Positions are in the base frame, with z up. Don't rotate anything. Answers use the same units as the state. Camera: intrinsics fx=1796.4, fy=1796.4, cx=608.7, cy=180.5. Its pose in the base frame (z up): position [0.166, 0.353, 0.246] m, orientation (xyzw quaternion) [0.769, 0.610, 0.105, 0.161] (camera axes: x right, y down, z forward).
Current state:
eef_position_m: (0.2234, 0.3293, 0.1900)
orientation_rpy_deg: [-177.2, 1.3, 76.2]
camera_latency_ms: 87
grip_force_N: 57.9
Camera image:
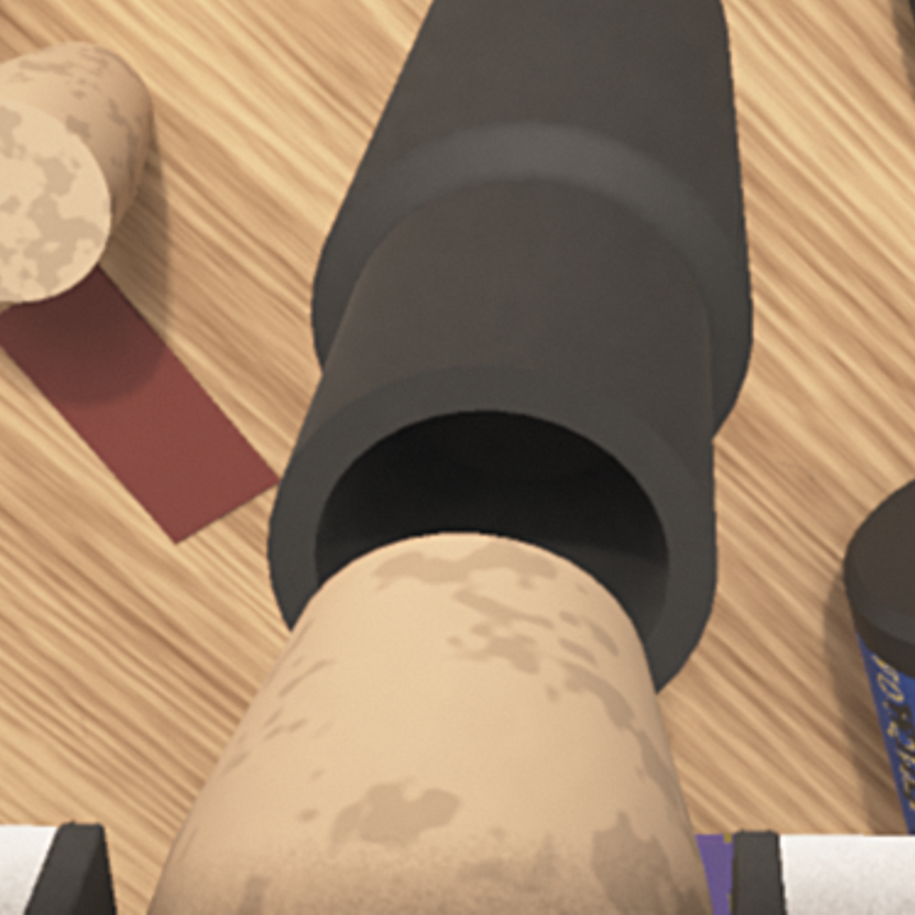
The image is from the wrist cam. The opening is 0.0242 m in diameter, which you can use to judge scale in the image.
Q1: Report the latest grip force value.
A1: 57.9 N
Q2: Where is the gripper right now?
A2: (0.2234, 0.3293, 0.1900)
